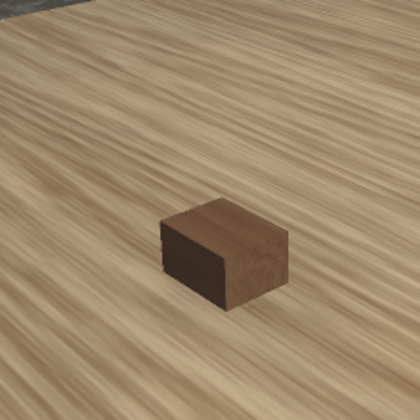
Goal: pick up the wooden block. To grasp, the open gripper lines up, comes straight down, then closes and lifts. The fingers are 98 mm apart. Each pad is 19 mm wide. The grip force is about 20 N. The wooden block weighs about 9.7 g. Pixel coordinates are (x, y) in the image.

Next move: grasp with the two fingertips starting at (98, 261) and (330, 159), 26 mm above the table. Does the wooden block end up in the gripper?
No
